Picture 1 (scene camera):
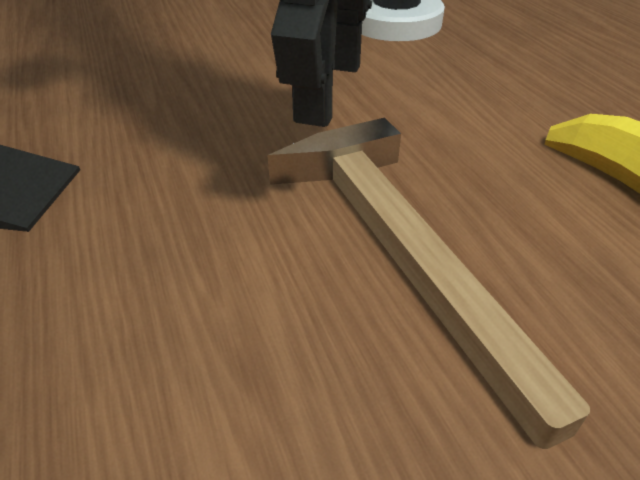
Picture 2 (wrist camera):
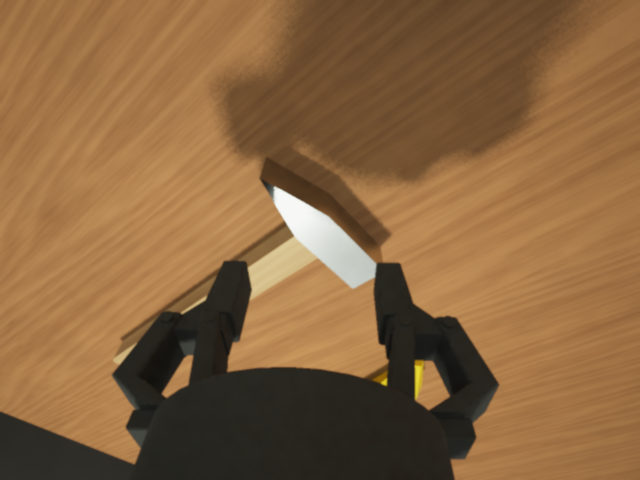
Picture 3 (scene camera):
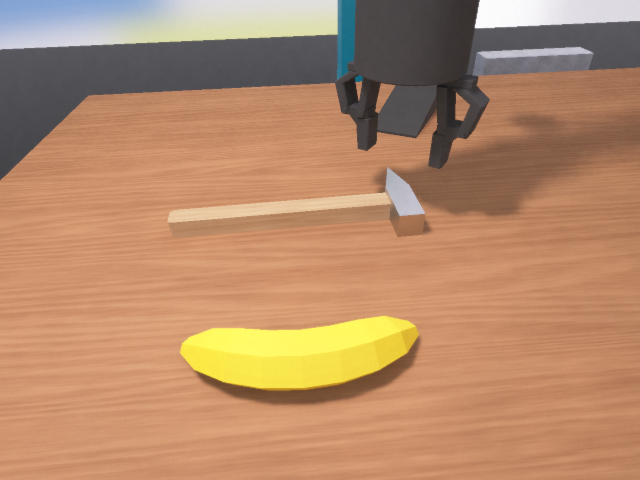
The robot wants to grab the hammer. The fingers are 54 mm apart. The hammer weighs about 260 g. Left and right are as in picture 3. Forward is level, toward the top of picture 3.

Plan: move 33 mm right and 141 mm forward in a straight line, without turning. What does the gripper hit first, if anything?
Nothing
